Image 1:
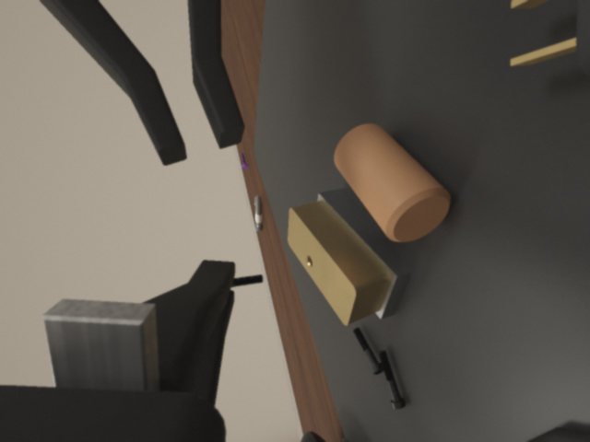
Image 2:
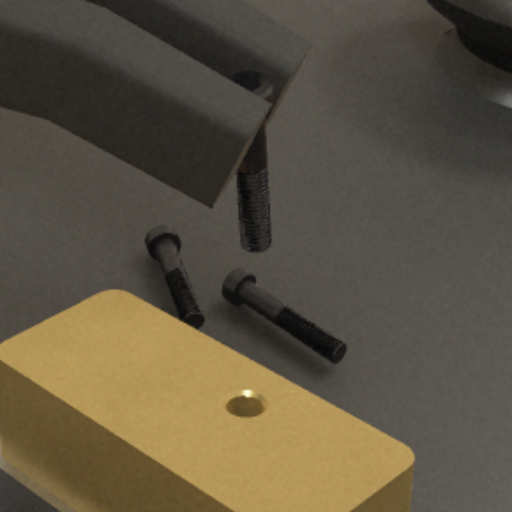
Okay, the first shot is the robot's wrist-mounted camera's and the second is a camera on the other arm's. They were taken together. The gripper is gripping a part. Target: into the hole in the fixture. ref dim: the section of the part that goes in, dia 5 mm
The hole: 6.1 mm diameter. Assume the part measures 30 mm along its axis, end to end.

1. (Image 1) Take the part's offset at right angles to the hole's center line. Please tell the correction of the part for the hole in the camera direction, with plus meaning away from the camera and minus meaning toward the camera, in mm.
-1.0 mm
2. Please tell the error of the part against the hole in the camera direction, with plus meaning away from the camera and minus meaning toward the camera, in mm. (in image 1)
+1.0 mm
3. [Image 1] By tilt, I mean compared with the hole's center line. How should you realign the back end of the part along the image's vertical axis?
Tilt it down
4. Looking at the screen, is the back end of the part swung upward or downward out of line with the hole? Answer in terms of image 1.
upward
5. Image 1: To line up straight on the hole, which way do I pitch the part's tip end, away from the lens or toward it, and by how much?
Toward the lens, 6°
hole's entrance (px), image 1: [309, 261]
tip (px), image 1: [261, 278]
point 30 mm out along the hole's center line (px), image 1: [261, 277]
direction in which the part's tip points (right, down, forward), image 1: [0.90, -0.06, 0.44]
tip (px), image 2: [256, 243]
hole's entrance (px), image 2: [245, 403]
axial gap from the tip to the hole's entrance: 29.7 mm
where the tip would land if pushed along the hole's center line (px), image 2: [250, 401]
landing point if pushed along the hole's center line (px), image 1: [309, 262]
